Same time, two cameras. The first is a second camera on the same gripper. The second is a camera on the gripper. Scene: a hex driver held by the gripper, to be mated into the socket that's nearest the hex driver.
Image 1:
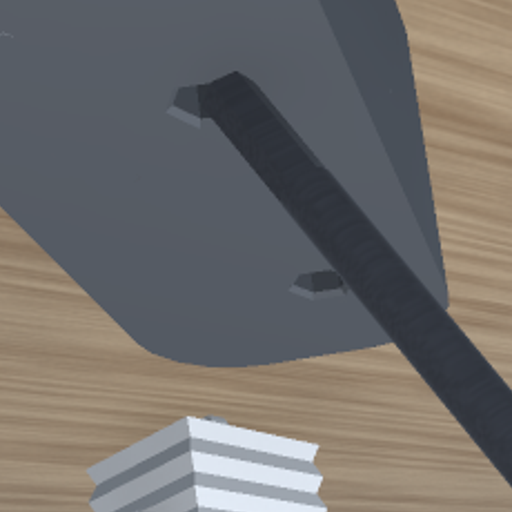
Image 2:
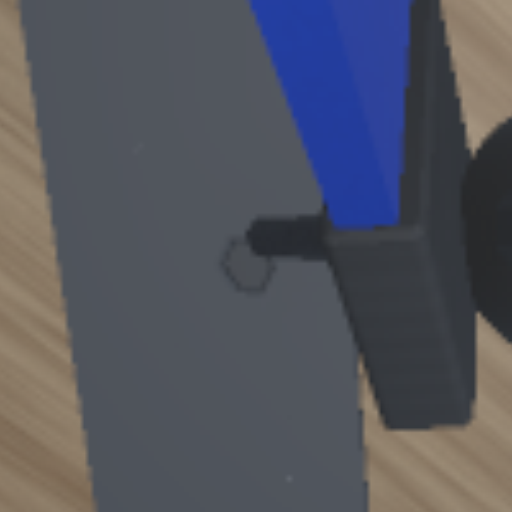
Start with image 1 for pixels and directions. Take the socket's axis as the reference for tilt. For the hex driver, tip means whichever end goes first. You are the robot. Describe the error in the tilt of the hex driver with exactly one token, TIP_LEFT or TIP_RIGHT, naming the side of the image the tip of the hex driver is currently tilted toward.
TIP_LEFT

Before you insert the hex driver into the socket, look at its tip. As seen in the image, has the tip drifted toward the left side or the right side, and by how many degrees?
The left side, 26 degrees

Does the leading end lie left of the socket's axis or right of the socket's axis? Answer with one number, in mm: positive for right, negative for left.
1

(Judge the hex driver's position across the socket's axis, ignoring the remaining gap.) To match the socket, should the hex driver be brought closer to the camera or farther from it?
Farther
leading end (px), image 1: [226, 91]
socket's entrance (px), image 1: [208, 106]
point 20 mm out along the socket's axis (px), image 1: [238, 356]
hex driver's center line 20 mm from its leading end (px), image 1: [390, 291]
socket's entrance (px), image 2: [245, 266]
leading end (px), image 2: [263, 238]
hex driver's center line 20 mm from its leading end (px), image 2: [352, 237]
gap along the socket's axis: 1 mm
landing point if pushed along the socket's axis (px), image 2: [263, 238]
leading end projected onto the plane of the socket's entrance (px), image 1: [225, 80]
